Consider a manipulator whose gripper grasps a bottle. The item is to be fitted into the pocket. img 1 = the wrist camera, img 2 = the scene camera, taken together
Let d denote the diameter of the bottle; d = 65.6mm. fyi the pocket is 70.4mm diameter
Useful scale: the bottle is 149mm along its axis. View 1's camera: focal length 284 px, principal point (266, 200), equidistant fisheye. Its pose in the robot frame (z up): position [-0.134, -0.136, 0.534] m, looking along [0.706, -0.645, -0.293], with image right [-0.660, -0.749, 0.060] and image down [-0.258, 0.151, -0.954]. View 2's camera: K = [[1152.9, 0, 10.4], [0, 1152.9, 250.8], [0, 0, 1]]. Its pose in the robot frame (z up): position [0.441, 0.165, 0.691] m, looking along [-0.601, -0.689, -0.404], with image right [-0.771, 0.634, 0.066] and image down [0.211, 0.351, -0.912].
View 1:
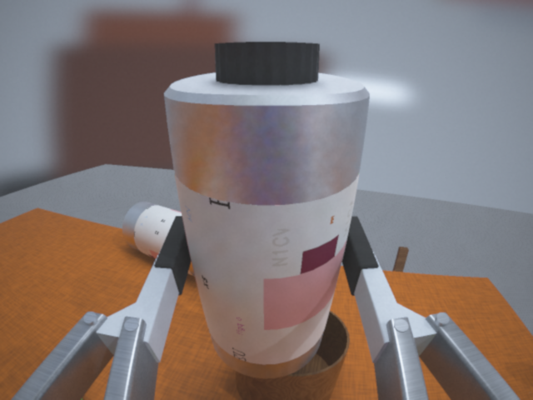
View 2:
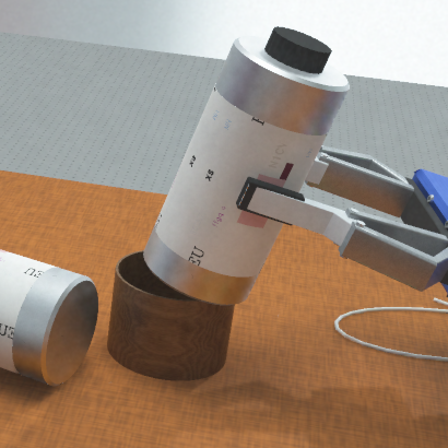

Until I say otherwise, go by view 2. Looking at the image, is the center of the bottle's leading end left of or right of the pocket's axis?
Right
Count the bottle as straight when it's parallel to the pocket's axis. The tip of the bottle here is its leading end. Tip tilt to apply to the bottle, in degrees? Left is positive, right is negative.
-15°
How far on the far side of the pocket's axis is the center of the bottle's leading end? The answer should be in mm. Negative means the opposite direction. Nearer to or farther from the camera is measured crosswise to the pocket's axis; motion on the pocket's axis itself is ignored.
-16
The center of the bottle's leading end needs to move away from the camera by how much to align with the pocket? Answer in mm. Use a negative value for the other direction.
16
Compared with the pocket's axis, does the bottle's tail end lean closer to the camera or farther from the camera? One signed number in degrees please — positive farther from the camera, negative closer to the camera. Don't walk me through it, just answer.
-1
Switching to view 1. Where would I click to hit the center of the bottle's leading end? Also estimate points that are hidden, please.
(266, 330)
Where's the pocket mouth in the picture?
(293, 332)
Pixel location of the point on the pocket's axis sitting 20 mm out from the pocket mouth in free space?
(297, 308)
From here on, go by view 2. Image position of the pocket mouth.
(176, 273)
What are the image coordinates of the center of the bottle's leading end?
(194, 275)
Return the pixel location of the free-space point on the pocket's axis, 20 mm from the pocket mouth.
(180, 243)
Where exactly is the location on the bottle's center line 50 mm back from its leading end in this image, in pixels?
(228, 201)
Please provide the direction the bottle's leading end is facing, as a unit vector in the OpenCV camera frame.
[-0.31, 0.84, 0.44]
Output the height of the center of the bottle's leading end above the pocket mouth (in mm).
8 mm
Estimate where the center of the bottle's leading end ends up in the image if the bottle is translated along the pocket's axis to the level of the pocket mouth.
(193, 287)
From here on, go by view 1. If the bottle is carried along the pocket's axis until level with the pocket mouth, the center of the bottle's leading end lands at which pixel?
(265, 339)
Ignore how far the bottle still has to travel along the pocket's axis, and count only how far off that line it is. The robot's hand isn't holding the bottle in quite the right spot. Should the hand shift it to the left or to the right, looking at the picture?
It should shift it to the right.
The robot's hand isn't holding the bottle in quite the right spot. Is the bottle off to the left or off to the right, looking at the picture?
It's off to the left.
